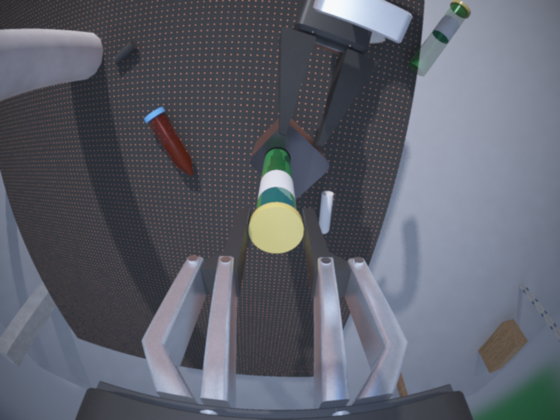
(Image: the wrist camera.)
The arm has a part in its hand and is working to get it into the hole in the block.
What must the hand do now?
It's lined up and straight, so guide it straight in.

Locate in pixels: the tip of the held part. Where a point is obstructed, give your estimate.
x=277, y=160

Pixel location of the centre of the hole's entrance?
x=277, y=159

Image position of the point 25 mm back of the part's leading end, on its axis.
x=277, y=168

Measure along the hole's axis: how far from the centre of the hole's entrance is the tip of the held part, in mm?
Hard to tell from this far: roughly 0 to 18 mm. A closer look would settle it.

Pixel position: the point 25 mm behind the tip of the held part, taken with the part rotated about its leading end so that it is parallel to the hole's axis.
x=277, y=168
